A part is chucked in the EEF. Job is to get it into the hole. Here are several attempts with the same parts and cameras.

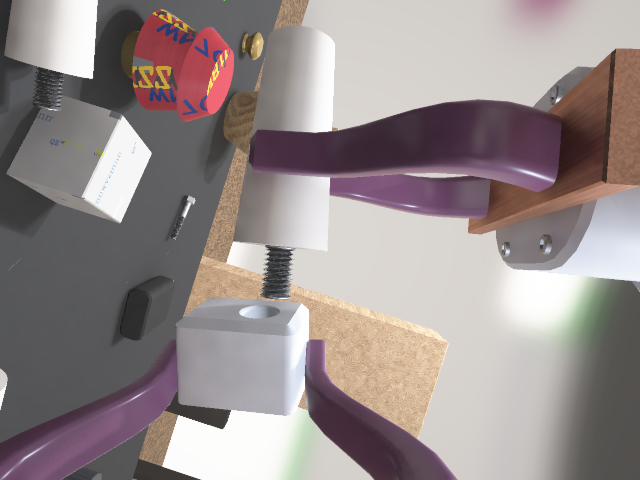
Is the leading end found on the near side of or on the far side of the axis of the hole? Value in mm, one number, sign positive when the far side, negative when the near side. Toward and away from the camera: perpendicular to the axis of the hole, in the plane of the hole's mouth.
+4.5

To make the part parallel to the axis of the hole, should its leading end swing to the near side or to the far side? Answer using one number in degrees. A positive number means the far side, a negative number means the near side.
+11
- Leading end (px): x=275, y=297
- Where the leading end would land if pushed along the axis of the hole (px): x=275, y=306

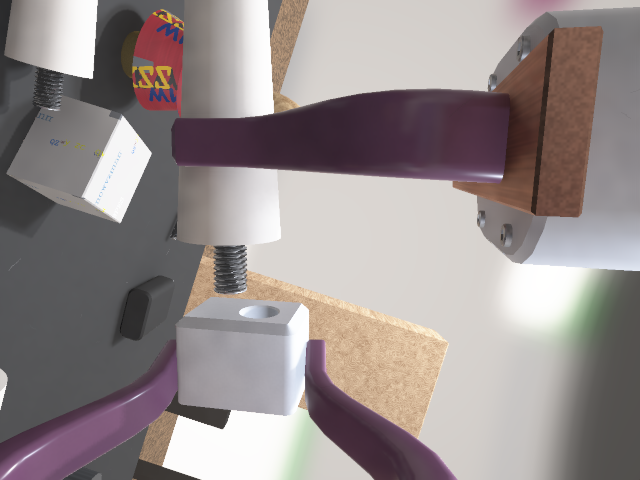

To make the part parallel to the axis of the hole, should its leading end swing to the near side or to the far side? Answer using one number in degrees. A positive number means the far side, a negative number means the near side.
0
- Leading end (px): x=230, y=290
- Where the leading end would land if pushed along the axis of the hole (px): x=230, y=311

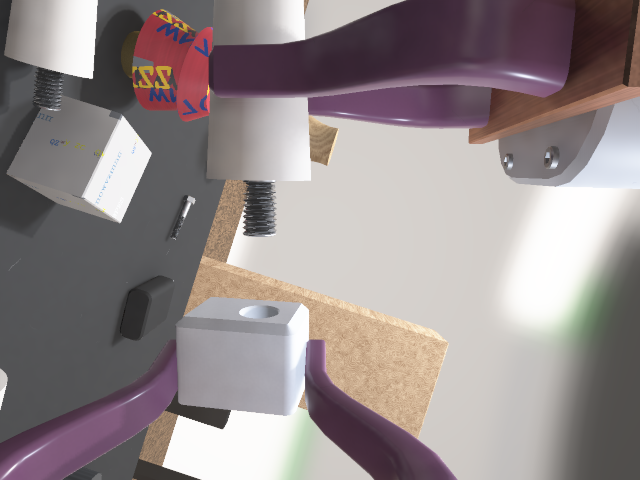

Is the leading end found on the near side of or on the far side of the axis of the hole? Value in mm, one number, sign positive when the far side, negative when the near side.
0.0

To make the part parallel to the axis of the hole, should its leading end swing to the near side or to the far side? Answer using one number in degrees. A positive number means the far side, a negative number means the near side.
0
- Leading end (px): x=259, y=234
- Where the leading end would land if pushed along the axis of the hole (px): x=259, y=311

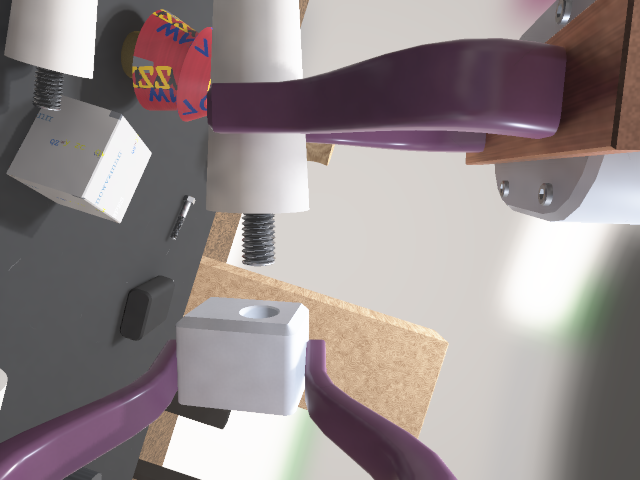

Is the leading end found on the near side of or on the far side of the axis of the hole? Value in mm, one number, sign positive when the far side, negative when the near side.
+0.1

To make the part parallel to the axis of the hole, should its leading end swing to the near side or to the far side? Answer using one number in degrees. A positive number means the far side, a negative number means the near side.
0
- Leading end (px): x=258, y=262
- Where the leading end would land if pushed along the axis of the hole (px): x=258, y=311

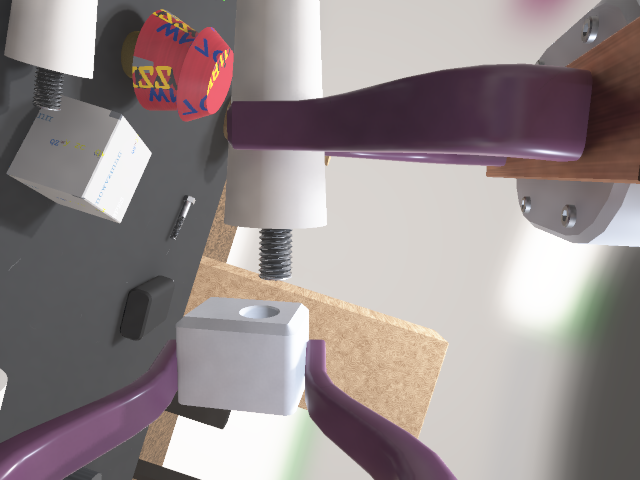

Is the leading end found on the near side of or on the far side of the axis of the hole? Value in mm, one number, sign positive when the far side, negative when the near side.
-1.2

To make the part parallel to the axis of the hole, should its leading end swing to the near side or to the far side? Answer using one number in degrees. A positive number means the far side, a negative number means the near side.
+1
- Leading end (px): x=275, y=277
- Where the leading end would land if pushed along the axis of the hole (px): x=275, y=312

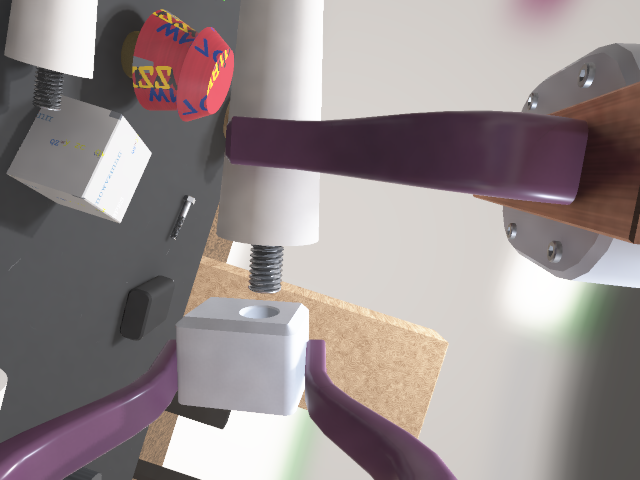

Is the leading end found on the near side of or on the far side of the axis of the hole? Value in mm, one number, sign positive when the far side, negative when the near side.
-0.3

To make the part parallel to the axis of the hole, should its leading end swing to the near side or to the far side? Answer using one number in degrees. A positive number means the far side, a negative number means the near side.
-1
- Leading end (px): x=264, y=288
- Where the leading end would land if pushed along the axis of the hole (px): x=264, y=311
